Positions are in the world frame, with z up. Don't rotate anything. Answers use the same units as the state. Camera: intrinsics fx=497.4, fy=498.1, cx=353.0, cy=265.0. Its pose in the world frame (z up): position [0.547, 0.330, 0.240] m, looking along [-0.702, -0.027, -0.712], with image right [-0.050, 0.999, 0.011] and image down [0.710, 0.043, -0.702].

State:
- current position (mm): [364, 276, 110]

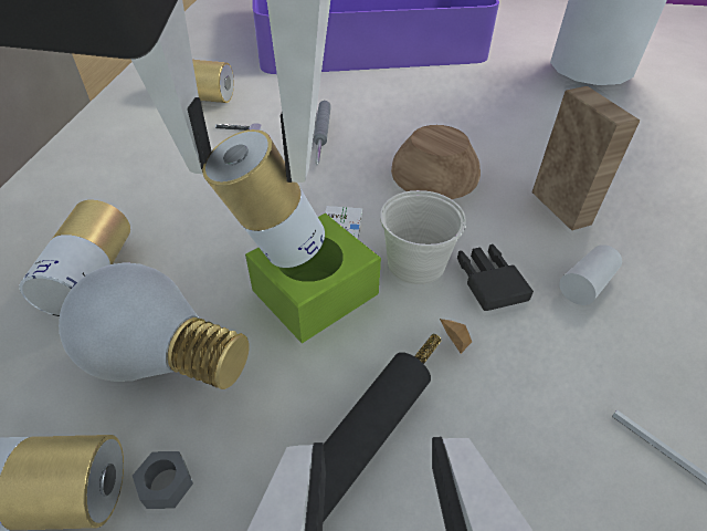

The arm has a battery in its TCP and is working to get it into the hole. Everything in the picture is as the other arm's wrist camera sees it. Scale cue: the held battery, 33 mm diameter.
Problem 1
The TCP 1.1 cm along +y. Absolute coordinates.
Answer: [364, 287, 110]

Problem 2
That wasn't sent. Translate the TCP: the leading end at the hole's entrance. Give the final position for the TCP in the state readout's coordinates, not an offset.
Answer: [368, 284, 103]
